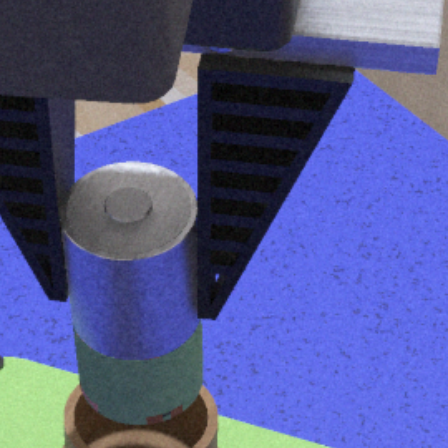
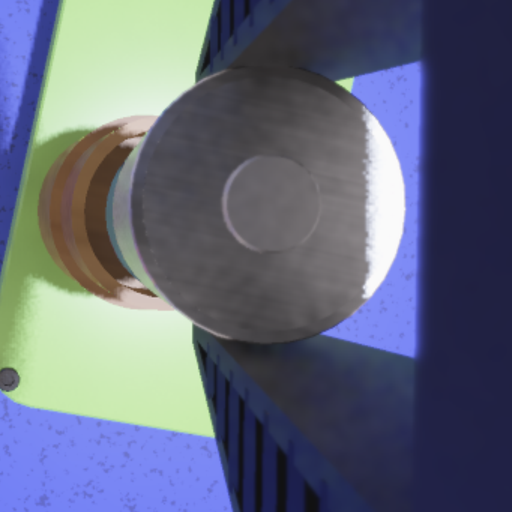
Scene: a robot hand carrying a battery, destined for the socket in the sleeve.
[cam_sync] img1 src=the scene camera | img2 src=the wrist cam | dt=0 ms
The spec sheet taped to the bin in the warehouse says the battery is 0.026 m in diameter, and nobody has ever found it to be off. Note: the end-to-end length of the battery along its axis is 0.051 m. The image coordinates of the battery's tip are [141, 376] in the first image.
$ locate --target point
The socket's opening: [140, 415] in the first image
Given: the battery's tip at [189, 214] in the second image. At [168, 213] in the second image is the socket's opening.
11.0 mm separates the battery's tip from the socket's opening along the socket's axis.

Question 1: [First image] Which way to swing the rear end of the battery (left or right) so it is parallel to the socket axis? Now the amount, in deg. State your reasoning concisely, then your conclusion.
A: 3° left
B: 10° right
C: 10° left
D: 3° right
Leading end at [141, 376]
50 mm back along its center line: [128, 208]
If it were straight, that would be at [141, 187]
The difference has a component of 12.9 px left
At about 5.31 px/mm, that's 12.9 / 5.31 = 2.4 mm
Its rear end leans asin(2.4 / 50) = 3° that way, so its leading end points right
=> D
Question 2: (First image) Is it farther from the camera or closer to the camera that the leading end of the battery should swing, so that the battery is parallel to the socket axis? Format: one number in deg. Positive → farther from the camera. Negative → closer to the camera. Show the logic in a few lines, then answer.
Leading end at [141, 376]
50 mm back along its center line: [128, 208]
If it were straight, that would be at [141, 187]
The difference has a component of 19.2 px closer to the camera
At about 3.28 px/mm, that's 19.2 / 3.28 = 5.9 mm
Its rear end leans asin(5.9 / 50) = 7° that way, so its leading end points farther from the camera
=> -7
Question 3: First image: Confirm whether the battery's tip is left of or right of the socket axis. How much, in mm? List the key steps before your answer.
Leading end at [141, 376], socket at [140, 415]
Gap along the axis ≈ 11.0 mm
Pushed straight in, it lands at [141, 413]
Its miss has a component of 0.6 px right
Scale that way ≈ 4.69 px/mm
Offset = 0.6 / 4.69 = 0.1 mm
=> right, 0.1 mm
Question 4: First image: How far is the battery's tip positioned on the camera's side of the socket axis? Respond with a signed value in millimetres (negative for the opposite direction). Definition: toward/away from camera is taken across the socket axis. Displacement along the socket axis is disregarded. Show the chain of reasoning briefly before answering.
The first image: leading end at [141, 376], socket at [140, 415]
The second image: leading end at [189, 214], socket at [168, 213]
Let g be the gap along the axis, d the offset away from the first image's camera, and s the offset to the right in the first image
s ≈ 0.1 mm
In the first image it looks 8.1 mm out along the axis: 0.7 g + 0.71 d = 8.1
In the second image it looks 3.2 mm out along the axis: 0.24 g + 0.95 d + 0.2 s = 3.2
Solving: g = 11.0 mm, d = 0.6 mm
=> -0.6
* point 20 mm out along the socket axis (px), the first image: [140, 347]
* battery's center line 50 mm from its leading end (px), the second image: [269, 204]
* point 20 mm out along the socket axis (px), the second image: [202, 214]
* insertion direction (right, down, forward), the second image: [-0.19, -0.03, 0.98]
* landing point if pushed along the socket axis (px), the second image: [171, 213]
